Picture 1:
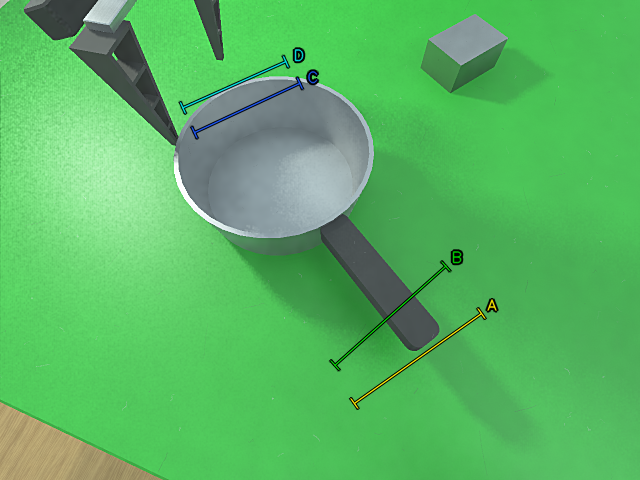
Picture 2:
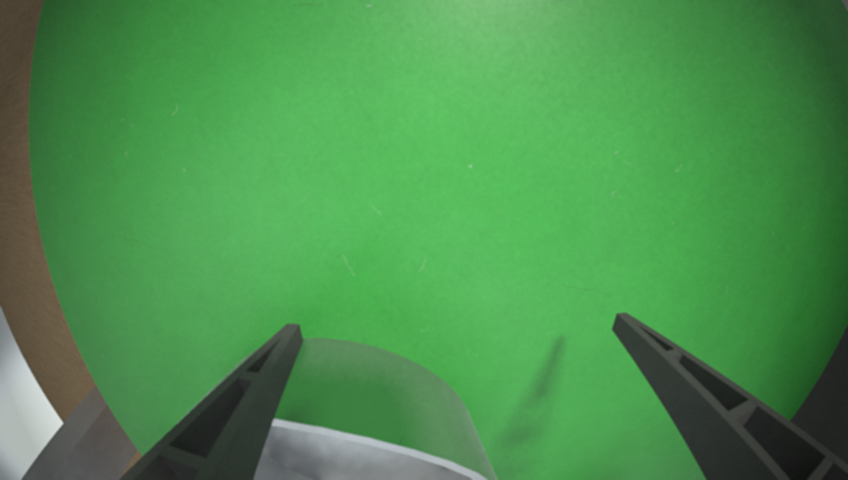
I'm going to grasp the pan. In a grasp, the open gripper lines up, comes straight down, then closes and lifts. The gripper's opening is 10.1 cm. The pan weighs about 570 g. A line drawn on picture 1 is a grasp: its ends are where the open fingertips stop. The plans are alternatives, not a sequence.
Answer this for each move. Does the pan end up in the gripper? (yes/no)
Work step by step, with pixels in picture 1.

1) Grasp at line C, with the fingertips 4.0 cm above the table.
Open fingertips: [194, 132] and [299, 83]
Way in: a finger hits the pan at [191, 124].
Answer: no

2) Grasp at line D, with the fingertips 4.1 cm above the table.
Open fingertips: [182, 107] and [285, 61]
Way in: clear.
Between the pads: nothing. They close 0.9 cm to the side of it.
Answer: no
